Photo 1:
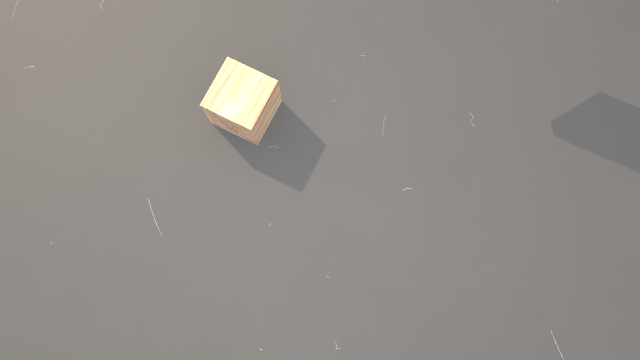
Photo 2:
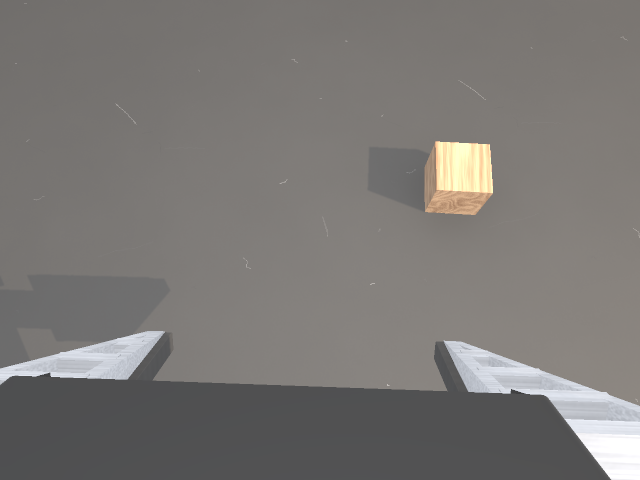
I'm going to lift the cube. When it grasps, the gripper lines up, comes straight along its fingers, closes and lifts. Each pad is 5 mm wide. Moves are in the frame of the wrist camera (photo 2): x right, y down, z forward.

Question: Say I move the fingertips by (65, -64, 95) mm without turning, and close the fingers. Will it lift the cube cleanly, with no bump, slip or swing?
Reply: Yes

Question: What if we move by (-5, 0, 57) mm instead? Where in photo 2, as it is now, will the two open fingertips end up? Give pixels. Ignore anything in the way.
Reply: (210, 305) and (379, 310)

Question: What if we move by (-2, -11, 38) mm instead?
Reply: (207, 279) and (397, 285)

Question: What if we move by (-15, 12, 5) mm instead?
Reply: (120, 384) and (369, 393)

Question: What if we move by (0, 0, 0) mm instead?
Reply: (171, 340) and (432, 349)

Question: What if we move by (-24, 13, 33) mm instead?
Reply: (130, 357) and (328, 364)

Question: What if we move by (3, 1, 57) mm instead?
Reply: (232, 308) and (401, 313)
